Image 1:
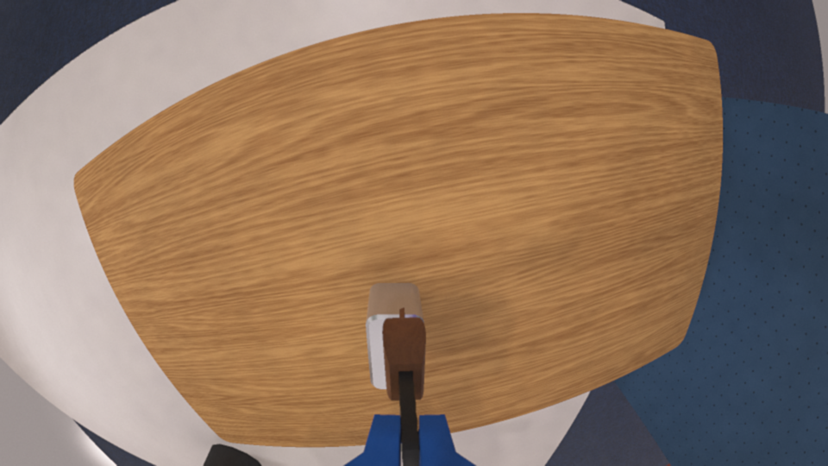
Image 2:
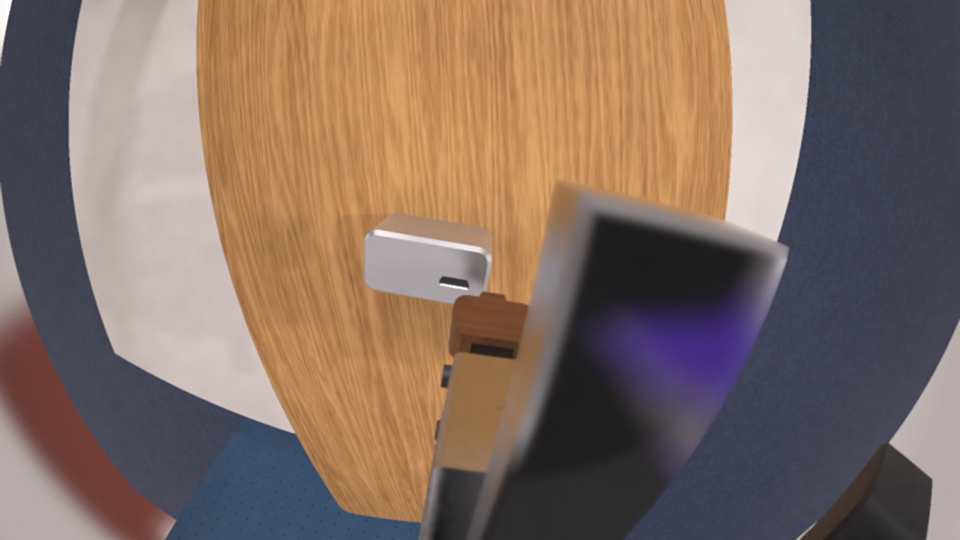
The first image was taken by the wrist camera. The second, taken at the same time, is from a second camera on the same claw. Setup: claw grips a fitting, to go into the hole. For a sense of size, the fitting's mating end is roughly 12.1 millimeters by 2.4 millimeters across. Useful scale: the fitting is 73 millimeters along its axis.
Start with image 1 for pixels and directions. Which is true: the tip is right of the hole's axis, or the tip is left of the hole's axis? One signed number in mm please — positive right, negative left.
1
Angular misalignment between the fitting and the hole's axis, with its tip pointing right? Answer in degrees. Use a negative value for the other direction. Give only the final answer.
0.0
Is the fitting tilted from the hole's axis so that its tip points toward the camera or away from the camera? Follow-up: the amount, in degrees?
0.0°
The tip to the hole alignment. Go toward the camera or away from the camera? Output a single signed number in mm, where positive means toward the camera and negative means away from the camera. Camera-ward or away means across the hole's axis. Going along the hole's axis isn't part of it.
-18
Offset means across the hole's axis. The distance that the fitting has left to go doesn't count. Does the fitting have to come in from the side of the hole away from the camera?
No
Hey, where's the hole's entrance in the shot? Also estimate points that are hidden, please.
(400, 338)
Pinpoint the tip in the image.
(401, 317)
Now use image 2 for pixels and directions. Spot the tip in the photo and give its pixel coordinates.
(493, 295)
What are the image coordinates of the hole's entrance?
(454, 282)
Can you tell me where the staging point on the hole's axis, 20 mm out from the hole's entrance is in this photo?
(448, 303)
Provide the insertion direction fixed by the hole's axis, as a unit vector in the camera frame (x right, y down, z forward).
[0.05, -0.38, 0.92]
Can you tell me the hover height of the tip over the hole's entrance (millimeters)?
5
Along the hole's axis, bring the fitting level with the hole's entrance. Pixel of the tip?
(493, 290)
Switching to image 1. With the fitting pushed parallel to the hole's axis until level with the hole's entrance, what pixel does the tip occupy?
(401, 311)
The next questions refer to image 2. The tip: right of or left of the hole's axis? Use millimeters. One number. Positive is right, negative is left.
18
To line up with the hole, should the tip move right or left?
Left
